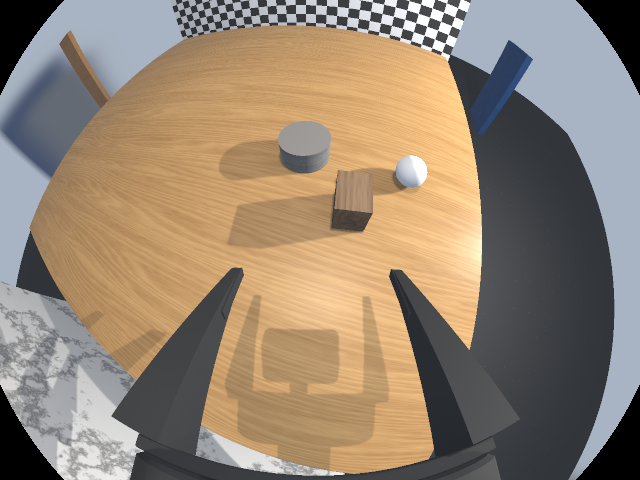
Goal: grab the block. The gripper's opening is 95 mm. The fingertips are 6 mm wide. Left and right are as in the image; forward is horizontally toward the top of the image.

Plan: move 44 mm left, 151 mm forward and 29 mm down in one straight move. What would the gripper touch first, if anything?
Nothing
